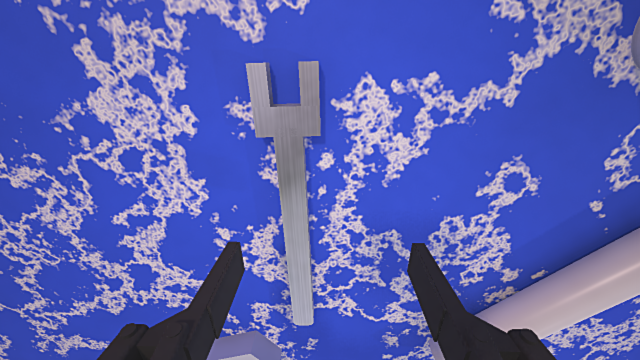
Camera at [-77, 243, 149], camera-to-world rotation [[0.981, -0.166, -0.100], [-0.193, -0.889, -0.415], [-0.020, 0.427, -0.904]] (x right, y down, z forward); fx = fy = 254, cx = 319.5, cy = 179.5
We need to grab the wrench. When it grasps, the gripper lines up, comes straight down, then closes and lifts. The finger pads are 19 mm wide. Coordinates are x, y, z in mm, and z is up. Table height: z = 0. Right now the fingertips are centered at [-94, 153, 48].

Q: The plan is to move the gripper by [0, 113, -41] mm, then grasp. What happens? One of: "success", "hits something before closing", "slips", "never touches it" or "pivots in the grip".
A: never touches it
